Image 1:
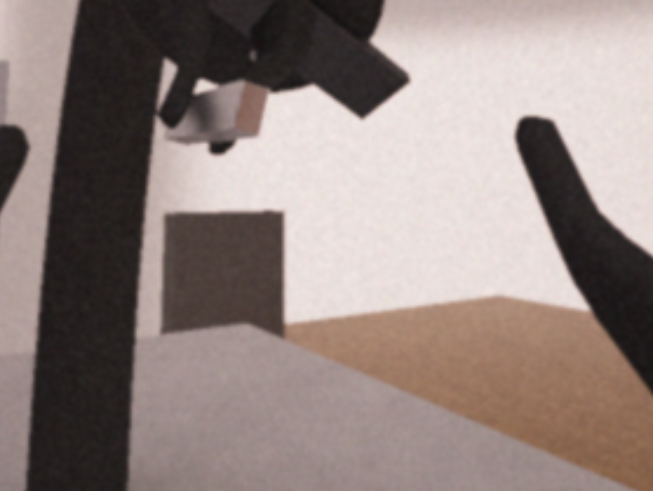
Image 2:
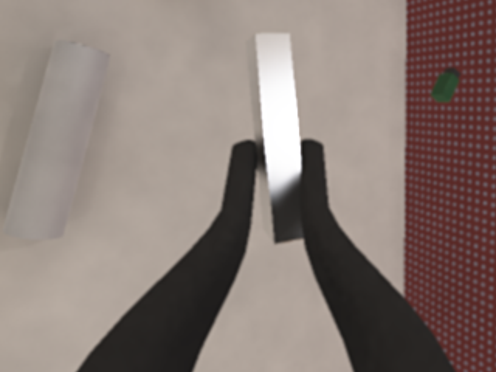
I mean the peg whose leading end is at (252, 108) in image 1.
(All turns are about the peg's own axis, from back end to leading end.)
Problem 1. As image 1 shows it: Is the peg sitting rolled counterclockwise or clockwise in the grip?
counterclockwise
